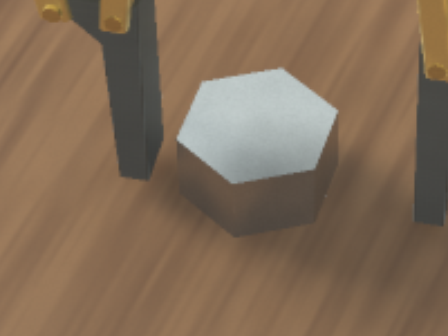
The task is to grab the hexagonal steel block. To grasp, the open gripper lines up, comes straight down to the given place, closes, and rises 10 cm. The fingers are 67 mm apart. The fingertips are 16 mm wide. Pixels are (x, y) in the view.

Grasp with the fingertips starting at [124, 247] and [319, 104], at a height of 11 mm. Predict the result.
It's held firmly, and lifts cleanly.
